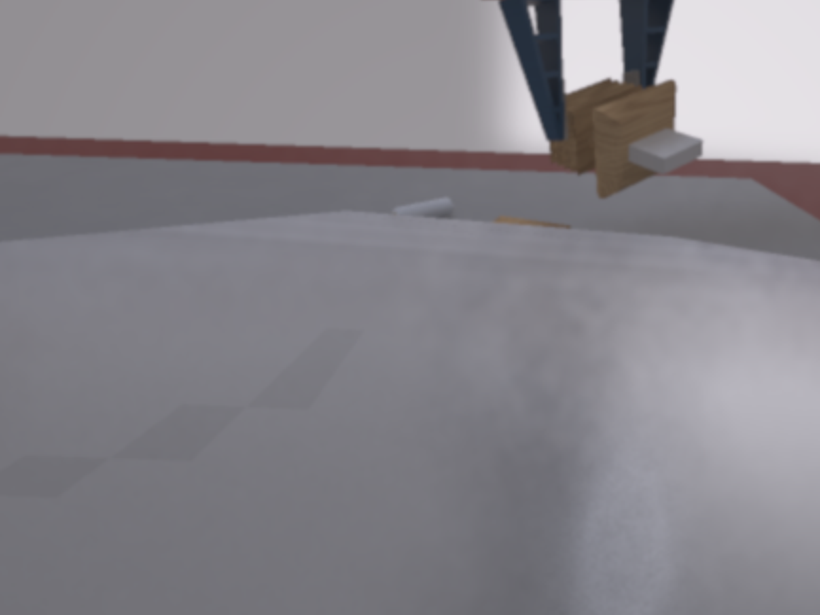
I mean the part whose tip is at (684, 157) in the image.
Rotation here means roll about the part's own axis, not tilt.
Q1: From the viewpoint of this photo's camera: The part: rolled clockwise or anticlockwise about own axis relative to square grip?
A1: Anticlockwise
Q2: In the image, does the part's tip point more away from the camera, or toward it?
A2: Toward
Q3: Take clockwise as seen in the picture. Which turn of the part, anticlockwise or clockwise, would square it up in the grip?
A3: Clockwise
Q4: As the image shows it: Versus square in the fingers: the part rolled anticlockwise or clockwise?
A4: Anticlockwise
